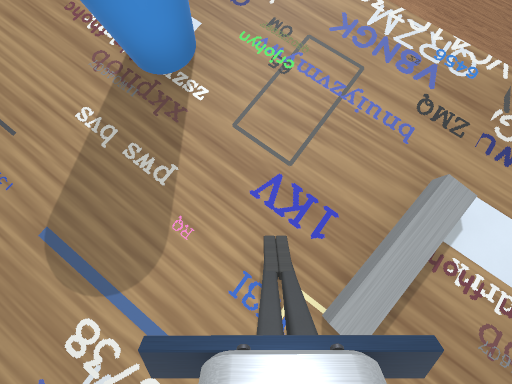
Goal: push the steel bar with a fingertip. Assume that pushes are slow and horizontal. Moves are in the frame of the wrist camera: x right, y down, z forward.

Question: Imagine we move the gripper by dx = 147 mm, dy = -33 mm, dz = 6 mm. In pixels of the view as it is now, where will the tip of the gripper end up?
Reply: (485, 189)

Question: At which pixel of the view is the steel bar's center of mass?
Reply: (399, 255)

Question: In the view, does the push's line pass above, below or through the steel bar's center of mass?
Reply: Above it

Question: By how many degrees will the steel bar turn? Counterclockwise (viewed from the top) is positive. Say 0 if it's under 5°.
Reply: -18

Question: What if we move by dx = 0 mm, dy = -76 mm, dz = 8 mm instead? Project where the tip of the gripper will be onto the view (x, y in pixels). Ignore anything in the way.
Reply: (274, 129)

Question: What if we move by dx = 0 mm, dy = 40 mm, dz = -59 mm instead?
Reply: (287, 369)
